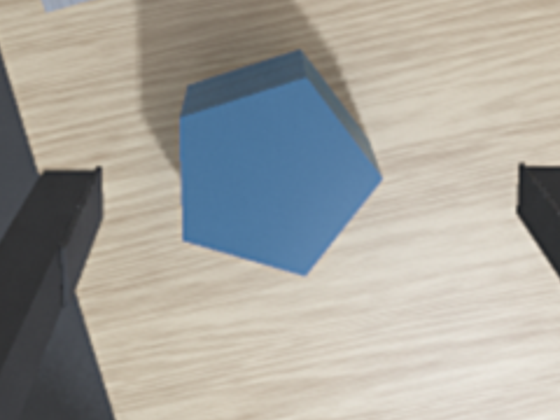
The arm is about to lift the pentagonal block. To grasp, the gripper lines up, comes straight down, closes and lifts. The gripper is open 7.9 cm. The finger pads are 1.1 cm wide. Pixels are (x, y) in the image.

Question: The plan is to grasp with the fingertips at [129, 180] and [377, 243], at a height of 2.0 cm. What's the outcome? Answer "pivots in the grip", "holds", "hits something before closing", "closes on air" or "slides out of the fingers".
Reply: holds
